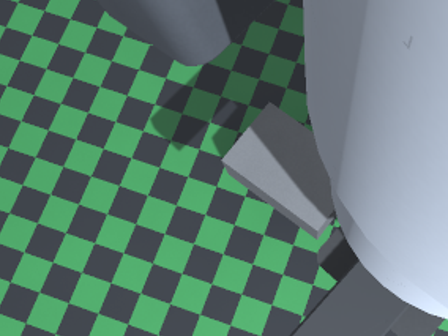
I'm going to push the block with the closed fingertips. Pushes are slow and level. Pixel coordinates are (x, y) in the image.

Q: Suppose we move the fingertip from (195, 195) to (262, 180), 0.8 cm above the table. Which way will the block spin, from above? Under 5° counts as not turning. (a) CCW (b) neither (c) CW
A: c
